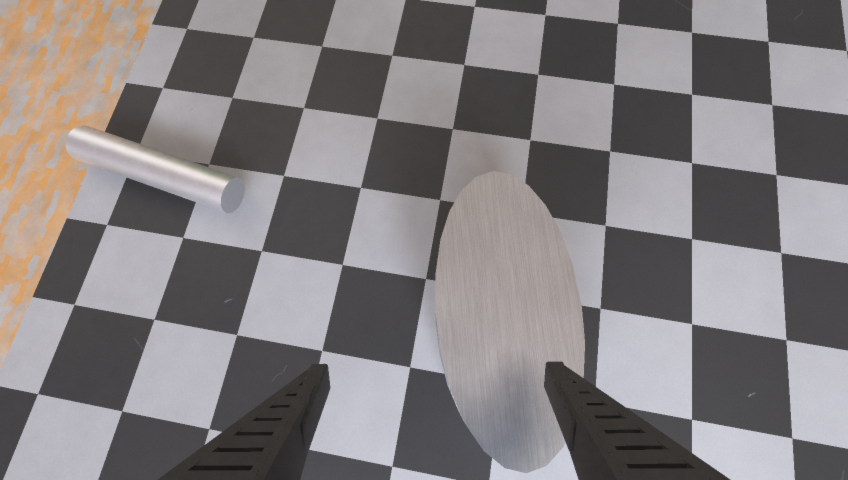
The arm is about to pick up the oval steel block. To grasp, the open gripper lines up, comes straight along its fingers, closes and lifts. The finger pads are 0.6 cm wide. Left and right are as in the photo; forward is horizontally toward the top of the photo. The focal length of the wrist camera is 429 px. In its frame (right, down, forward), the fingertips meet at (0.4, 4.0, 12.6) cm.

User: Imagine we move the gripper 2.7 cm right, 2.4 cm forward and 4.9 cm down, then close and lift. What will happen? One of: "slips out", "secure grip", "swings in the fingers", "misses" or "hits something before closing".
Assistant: secure grip

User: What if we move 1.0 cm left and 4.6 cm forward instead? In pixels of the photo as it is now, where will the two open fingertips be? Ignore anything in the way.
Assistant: (309, 228) and (503, 224)

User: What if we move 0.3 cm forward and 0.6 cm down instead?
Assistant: (334, 366) and (538, 364)

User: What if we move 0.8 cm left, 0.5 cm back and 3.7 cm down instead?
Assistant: (331, 387) and (500, 386)

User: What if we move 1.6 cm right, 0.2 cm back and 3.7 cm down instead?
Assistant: (394, 380) and (564, 379)

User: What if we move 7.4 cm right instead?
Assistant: (583, 376) and (804, 374)

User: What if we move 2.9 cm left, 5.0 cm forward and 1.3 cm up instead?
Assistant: (234, 203) and (444, 199)
